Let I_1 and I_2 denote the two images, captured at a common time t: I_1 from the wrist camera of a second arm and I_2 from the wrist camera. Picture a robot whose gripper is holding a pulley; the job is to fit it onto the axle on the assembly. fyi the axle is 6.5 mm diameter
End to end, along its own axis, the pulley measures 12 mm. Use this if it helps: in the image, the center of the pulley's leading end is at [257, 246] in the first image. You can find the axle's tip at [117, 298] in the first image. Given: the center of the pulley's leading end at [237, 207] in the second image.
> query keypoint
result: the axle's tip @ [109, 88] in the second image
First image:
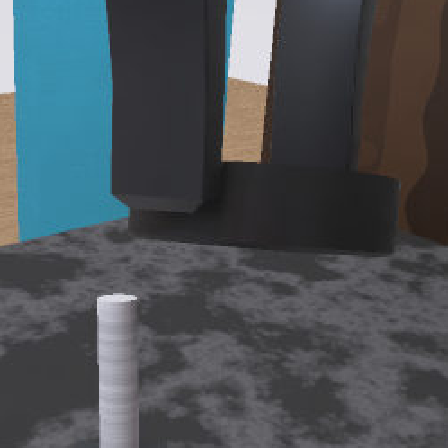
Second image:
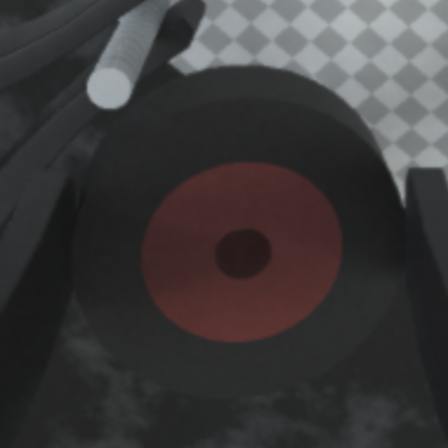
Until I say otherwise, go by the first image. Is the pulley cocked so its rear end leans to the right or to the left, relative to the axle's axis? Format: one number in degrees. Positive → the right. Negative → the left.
4
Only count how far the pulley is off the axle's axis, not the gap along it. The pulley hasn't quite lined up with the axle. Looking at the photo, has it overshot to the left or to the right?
It has overshot to the right.
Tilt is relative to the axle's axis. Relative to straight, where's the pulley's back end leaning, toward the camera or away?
It's leaning away from the camera.
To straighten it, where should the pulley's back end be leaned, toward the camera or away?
It should be leaned toward the camera.
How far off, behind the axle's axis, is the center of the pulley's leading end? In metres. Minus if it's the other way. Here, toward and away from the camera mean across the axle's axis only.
0.0074
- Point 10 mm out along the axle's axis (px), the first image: [116, 237]
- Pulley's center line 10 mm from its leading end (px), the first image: [262, 187]
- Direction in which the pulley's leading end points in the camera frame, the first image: [-0.08, 1.00, 0.05]
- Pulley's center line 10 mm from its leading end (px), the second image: [242, 244]
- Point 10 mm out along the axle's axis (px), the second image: [95, 116]
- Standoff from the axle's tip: 0.0076 m
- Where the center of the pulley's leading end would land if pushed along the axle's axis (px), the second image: [240, 181]
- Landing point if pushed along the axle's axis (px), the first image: [256, 290]
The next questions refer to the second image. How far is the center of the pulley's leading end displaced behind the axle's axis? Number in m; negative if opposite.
0.0091
